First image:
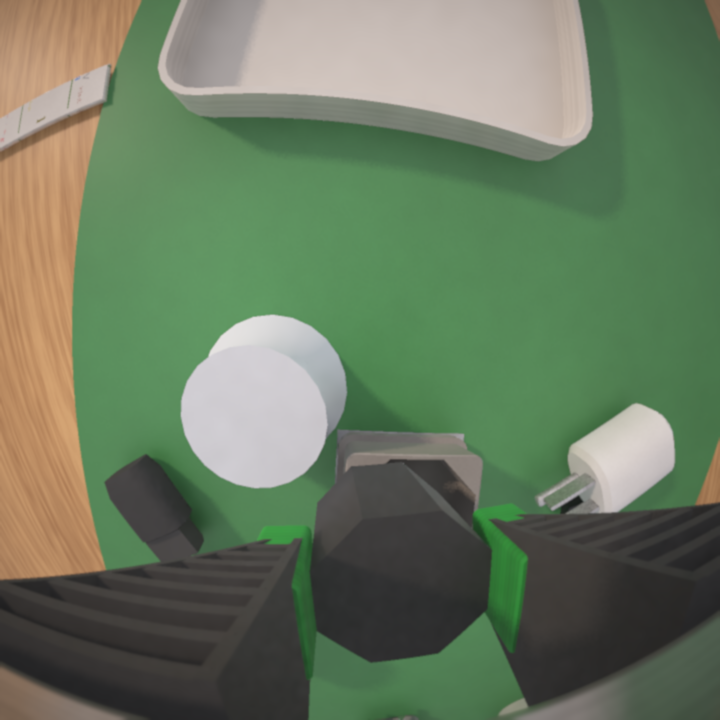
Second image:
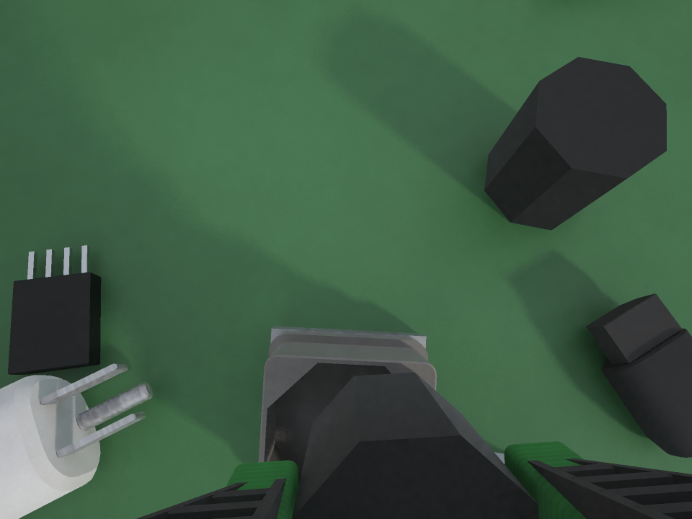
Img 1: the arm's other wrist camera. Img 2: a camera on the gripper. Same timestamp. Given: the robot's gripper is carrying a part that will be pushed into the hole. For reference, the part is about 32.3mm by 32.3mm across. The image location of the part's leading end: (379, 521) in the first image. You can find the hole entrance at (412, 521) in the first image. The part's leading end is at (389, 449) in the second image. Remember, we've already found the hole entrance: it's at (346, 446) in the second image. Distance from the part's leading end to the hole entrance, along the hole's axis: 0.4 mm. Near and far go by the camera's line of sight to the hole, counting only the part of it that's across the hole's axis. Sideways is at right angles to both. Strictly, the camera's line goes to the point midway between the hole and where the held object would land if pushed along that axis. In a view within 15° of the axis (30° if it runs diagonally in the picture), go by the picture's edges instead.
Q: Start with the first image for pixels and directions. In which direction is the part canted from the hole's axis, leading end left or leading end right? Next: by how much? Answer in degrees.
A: 0.8° left
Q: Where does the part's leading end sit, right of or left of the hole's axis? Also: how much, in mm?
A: 8.2 mm left
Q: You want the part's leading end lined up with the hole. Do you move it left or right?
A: Right
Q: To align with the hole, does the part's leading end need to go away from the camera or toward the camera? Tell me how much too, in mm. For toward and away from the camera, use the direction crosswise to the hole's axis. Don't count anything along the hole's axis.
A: 3.9 mm away
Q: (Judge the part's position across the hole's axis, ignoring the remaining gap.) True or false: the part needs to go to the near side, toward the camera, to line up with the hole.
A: False
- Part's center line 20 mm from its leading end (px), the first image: (390, 553)
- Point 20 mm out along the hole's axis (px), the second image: (349, 492)
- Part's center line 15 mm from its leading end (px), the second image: (397, 482)
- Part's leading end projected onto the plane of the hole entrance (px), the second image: (388, 448)
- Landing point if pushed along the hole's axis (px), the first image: (379, 520)
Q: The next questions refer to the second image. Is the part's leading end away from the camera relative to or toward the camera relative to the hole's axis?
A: Away
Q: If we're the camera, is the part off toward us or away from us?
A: away from us
